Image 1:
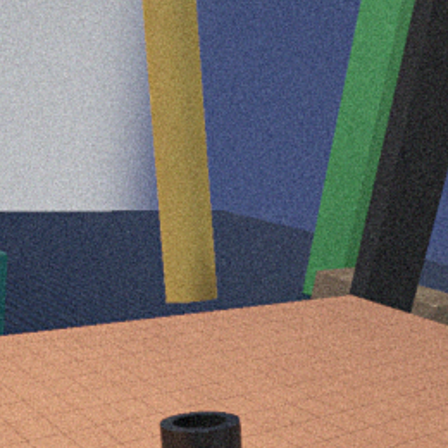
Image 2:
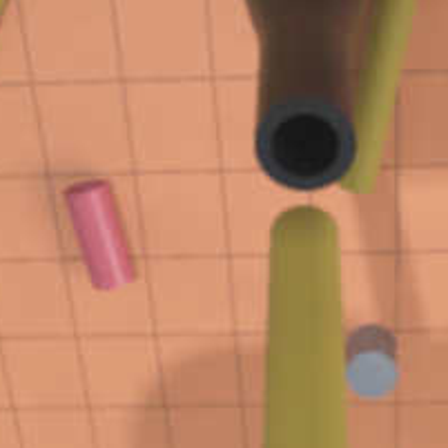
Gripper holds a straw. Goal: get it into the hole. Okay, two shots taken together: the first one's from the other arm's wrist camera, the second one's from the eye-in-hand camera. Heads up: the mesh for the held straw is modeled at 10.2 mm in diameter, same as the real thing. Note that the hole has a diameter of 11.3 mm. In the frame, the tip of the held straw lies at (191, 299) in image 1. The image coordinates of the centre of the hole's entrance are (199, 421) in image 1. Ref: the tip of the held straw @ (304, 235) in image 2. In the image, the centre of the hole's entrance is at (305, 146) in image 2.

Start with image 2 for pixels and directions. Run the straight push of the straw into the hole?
Yes. It's lined up and straight, so guide it straight in.
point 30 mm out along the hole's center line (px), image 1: (188, 277)
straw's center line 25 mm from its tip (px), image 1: (182, 174)
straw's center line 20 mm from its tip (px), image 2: (304, 322)
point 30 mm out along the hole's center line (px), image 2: (305, 256)
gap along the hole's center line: 25.4 mm
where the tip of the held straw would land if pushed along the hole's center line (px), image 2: (304, 143)
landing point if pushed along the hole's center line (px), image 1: (201, 421)
